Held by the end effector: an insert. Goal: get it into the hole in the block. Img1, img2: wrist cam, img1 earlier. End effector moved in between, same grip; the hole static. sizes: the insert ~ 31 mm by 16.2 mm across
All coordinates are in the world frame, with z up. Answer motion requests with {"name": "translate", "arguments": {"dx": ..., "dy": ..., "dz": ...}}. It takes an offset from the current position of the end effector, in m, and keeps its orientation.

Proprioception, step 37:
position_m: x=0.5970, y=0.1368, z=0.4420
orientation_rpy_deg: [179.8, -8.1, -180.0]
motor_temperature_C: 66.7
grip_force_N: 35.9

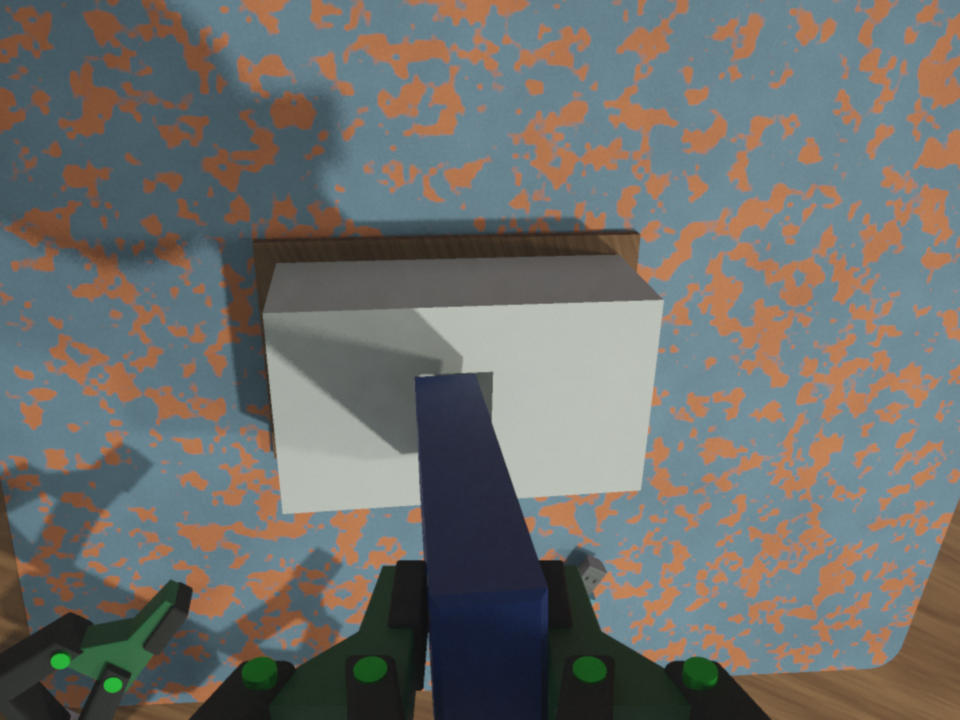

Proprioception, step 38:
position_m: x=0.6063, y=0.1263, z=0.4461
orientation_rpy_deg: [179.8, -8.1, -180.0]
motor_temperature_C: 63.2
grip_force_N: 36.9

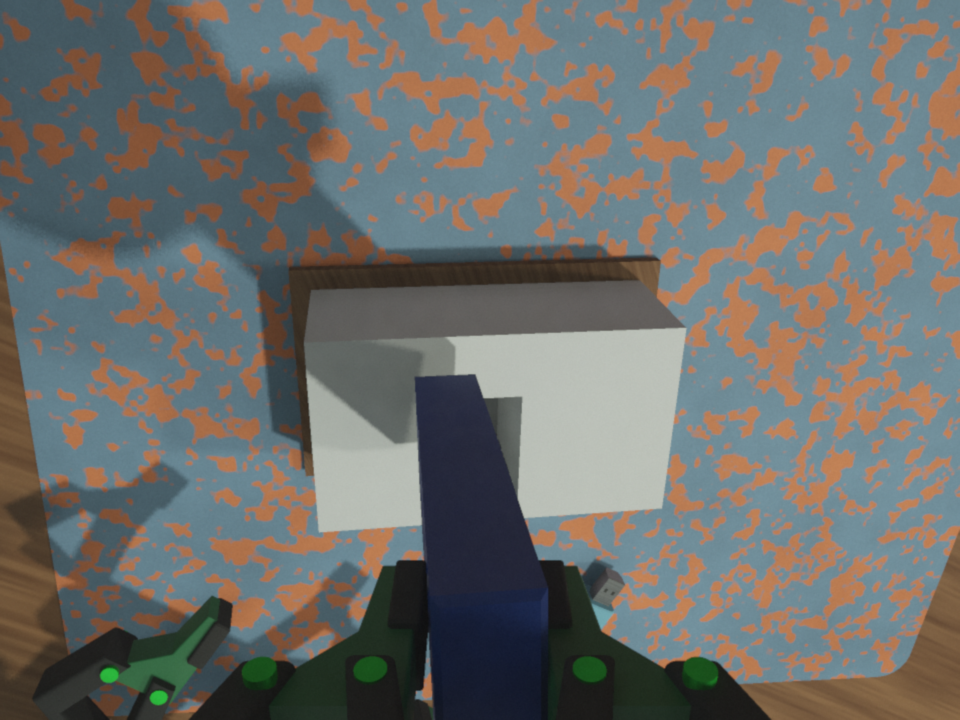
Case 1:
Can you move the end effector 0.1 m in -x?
{"name": "translate", "arguments": {"dx": -0.1000, "dy": 0.0000, "dz": 0.0000}}
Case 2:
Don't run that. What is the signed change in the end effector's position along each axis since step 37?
x=0.0093, y=-0.0105, z=0.0041
